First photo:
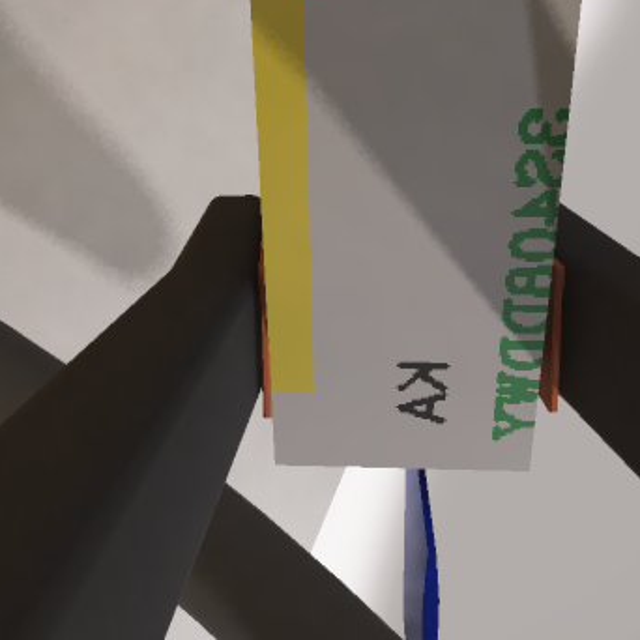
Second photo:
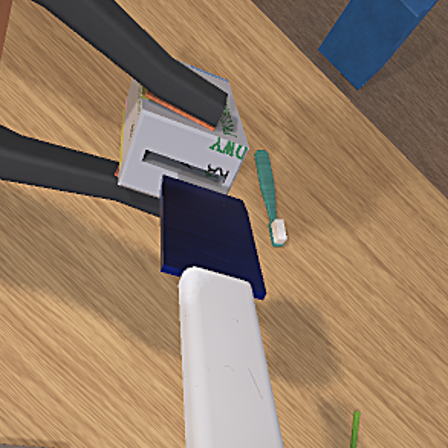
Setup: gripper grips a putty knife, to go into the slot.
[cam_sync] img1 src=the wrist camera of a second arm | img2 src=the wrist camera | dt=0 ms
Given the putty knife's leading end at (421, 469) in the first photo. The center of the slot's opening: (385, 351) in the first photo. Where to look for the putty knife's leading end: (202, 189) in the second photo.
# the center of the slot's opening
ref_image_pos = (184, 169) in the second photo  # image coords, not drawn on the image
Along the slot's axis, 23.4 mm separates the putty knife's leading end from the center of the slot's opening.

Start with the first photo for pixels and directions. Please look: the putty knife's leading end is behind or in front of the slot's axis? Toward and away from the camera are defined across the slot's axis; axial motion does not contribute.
behind
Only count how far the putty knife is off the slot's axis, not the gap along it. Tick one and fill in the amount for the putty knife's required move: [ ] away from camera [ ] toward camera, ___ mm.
Toward camera, 3 mm
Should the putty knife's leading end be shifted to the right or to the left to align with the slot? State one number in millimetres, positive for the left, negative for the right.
5
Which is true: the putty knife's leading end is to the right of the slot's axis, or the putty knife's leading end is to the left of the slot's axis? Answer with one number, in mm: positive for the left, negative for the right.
-5
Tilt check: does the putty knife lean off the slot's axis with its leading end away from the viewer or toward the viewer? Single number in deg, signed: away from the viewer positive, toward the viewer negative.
1
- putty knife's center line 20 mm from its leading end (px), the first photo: (419, 568)
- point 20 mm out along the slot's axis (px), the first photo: (383, 465)
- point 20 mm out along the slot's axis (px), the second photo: (187, 197)
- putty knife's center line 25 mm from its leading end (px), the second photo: (208, 231)
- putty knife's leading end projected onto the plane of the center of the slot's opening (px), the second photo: (197, 155)
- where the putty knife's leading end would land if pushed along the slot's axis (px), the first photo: (426, 338)
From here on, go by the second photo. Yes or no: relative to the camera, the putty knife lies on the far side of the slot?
No
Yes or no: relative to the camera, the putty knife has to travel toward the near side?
No
